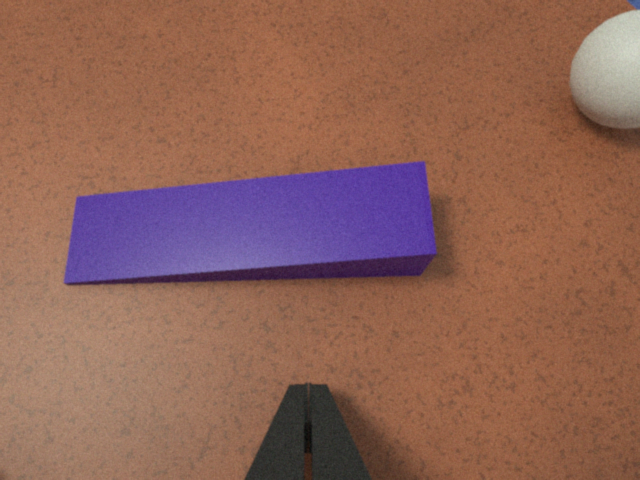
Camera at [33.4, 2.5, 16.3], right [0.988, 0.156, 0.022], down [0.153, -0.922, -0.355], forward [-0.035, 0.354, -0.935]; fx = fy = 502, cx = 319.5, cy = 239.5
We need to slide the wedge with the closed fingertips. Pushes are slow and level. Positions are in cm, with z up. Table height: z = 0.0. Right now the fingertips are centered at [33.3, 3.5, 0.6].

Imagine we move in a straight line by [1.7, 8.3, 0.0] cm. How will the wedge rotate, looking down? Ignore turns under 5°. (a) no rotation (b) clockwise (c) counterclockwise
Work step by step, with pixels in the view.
The push goes from [308, 397] to [394, 165].
In the view, it goes mostly up.
The center of mass is at [289, 227].
The push's line passes right of the center of mass.
Pushing up, right of the center of mass, turns it counterclockwise.
Answer: c

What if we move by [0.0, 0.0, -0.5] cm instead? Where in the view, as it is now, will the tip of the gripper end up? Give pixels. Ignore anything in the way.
[307, 398]
